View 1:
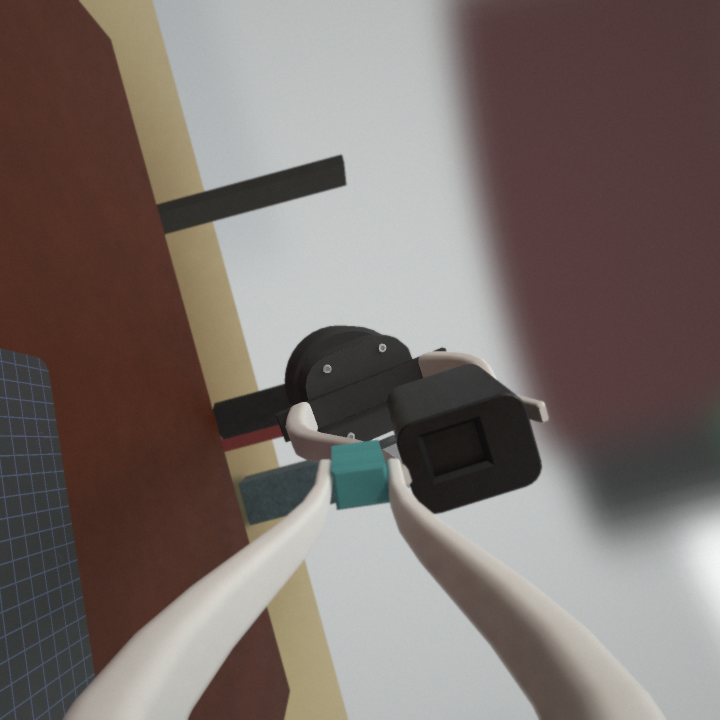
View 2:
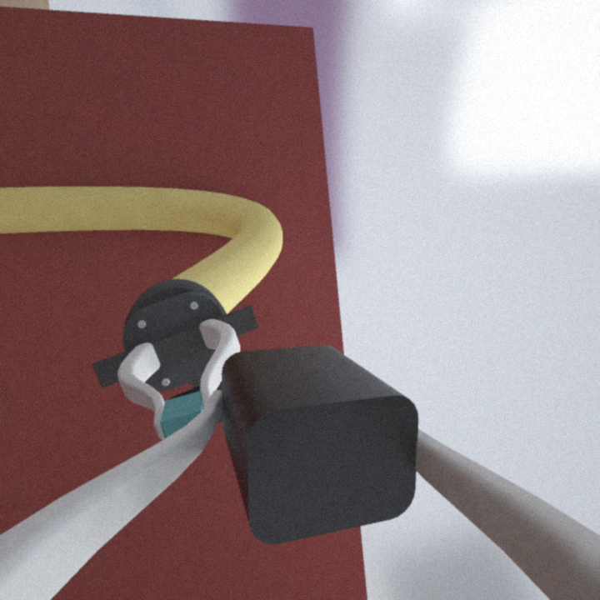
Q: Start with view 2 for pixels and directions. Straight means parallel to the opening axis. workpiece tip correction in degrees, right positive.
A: 2.7

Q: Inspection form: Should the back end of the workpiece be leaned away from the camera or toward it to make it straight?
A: The back end should be leaned 2.9° toward the camera.

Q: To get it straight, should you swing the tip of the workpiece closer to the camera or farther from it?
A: farther

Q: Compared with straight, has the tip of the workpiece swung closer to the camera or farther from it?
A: closer

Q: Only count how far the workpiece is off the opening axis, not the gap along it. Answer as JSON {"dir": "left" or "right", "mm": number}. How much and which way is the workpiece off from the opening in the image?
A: {"dir": "left", "mm": 31.5}

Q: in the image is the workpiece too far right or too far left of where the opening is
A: too far left

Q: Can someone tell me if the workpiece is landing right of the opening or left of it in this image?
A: It's landing left of it.

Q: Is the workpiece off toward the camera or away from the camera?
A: away from the camera

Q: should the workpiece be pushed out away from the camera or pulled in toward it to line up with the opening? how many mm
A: pulled in toward the camera, 2.1 mm

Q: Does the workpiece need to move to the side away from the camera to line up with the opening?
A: No
